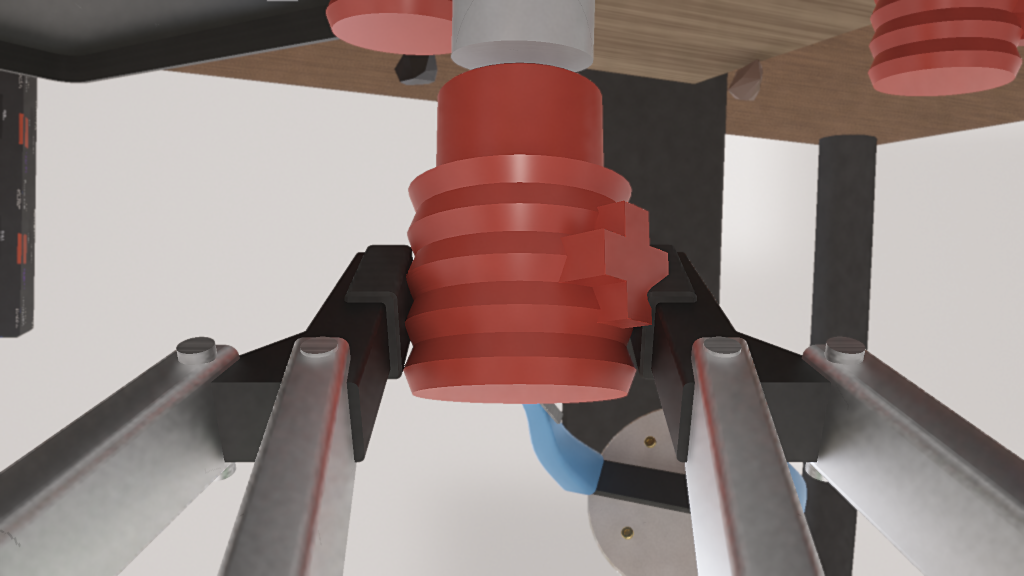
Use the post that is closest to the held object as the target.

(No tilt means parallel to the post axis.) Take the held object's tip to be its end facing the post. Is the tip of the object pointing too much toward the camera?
No
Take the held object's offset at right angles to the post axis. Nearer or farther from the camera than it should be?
farther
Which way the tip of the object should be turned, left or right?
It should be turned to the right.
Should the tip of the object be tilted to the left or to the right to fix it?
The tip should be tilted to the right.
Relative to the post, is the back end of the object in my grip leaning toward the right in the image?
Yes
